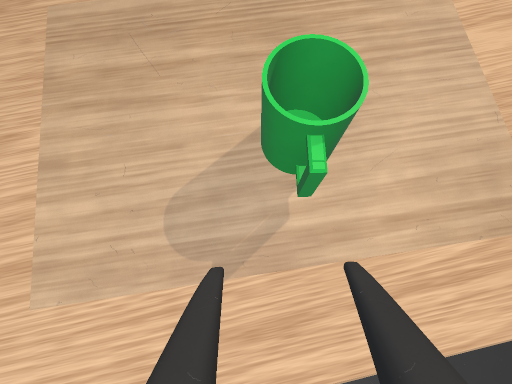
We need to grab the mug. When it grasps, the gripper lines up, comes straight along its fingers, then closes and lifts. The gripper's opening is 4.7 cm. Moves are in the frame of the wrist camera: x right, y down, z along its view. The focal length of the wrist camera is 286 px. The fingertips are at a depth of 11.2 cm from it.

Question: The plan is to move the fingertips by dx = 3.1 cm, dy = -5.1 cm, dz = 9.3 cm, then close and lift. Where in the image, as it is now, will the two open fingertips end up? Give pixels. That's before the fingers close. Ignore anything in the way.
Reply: (281, 163) and (347, 160)

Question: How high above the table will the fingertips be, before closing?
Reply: 7.3 cm

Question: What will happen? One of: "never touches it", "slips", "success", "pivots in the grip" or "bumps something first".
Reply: success
